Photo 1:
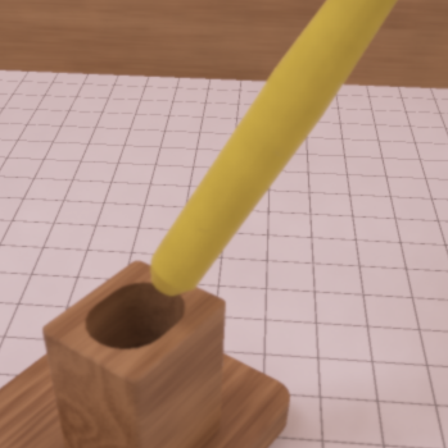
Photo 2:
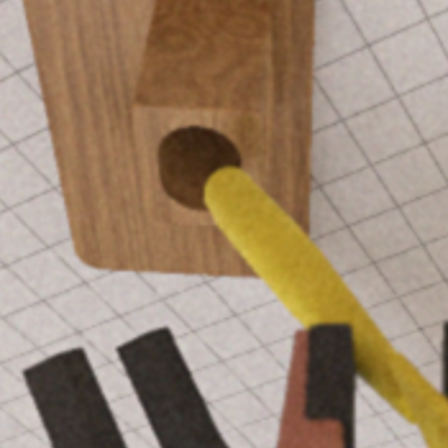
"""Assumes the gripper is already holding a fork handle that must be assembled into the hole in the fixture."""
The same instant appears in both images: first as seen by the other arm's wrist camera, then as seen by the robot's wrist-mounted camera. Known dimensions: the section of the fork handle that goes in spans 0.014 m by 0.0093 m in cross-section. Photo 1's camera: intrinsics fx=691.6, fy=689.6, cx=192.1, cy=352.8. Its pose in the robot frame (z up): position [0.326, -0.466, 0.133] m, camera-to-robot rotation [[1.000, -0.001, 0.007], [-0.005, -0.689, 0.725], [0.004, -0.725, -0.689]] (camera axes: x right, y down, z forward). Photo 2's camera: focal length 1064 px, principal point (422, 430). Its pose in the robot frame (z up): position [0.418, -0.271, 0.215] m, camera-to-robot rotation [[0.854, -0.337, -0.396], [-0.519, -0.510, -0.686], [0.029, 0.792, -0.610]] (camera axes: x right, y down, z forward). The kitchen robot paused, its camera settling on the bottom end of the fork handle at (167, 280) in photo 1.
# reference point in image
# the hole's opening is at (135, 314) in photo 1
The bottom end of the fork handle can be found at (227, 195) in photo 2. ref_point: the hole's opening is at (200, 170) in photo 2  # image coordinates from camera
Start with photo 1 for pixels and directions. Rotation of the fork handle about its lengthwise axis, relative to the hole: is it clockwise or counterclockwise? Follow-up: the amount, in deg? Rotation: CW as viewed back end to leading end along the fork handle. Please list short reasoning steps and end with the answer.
Across its leading end, its midline runs from (154, 271) to (180, 288)
Matched to the hole, that would run from (156, 269) to (178, 290)
So it's rolled about 21° counterclockwise
=> Counterclockwise, 21°
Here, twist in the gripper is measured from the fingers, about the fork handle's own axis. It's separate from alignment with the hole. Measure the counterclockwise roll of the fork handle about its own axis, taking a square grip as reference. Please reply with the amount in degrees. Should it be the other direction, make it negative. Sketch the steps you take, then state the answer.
Across its leading end, its midline runs from (154, 271) to (180, 288)
Square in the fingers, that would run from (156, 269) to (178, 290)
So it's rolled about 19° counterclockwise
=> +19
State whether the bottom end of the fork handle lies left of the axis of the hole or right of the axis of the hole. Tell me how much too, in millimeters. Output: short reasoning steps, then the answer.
Leading end at (167, 280), hole at (135, 314)
Gap along the axis ≈ 9.5 mm
Pushed straight in, it lands at (168, 320)
Its miss has a component of 32.1 px right
Scale that way ≈ 5.27 px/mm
Offset = 32.1 / 5.27 = 6.1 mm
=> Right, 6.1 mm
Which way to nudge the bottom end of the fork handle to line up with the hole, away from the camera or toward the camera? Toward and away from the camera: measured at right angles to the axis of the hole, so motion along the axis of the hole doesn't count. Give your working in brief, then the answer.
Photo 1: leading end at (167, 280), hole at (135, 314)
Photo 2: leading end at (227, 195), hole at (200, 170)
Let g be the gap along the axis, d the offset away from photo 1's camera, and s the offset to the right in photo 1
s ≈ 6.1 mm
In photo 1 it looks 5.7 mm out along the axis: 0.76 g + 0.64 d - 0.02 s = 5.7
In photo 2 it looks 3.5 mm out along the axis: 0.64 g - 0.48 d - 0.6 s = 3.5
Solving: g = 9.5 mm, d = -2.2 mm
=> Away
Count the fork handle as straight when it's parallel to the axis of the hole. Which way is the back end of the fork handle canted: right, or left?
It's canted right.
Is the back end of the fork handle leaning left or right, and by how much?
Right, 30°
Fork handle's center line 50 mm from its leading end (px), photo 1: (343, 27)
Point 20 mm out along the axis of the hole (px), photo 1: (129, 224)
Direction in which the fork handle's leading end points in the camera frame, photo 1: [-0.50, 0.63, 0.59]
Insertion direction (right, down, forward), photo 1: [0.00, 0.73, 0.69]
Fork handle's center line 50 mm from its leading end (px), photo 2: (331, 310)
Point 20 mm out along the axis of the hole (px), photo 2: (189, 240)
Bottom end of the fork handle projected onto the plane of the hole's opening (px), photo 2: (231, 162)
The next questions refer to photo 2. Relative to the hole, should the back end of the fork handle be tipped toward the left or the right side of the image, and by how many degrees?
Toward the left side, 20 degrees
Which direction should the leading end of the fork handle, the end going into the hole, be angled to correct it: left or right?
right
